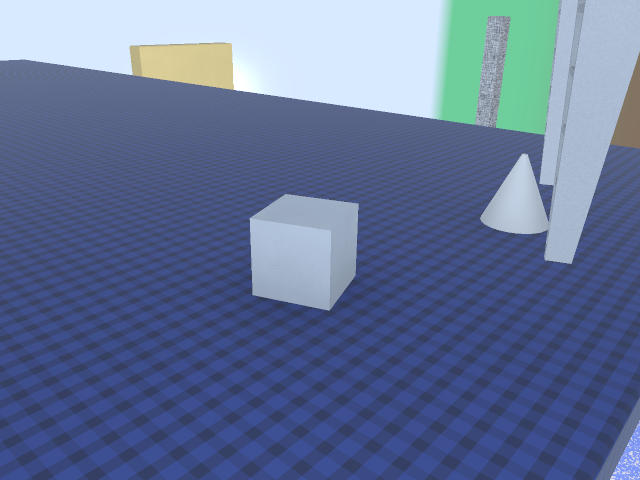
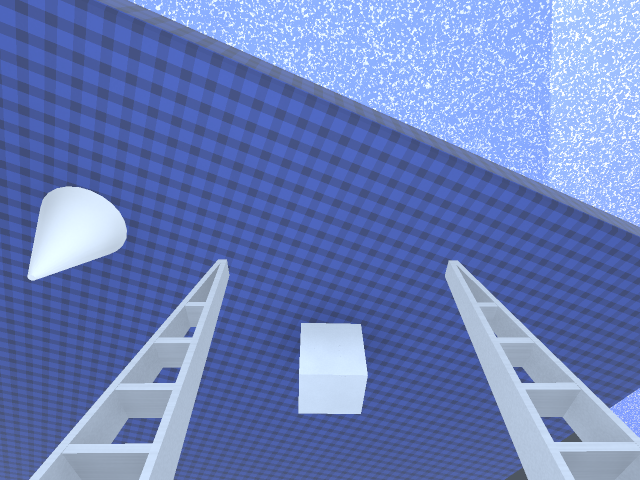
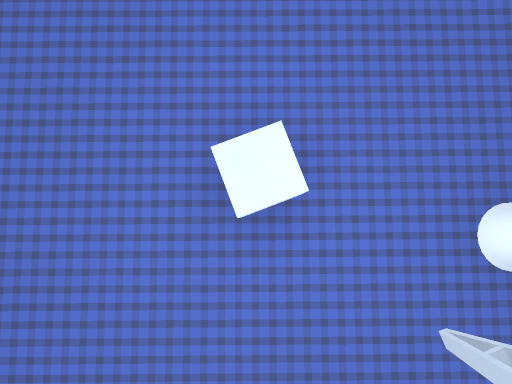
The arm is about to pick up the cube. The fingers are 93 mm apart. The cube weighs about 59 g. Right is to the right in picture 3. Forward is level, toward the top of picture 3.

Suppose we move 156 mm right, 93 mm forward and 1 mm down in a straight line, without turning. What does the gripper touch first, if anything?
Nothing
